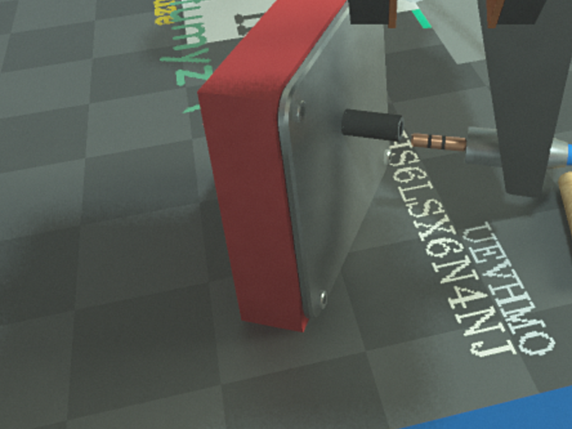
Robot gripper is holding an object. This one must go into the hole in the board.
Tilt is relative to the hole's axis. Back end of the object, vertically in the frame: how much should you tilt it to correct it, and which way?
2°, down

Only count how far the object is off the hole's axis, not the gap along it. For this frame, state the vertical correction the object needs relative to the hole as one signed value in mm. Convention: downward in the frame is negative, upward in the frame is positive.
+2.5 mm

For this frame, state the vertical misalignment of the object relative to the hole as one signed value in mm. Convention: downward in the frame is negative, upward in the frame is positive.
-2.5 mm

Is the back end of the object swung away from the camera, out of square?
Yes
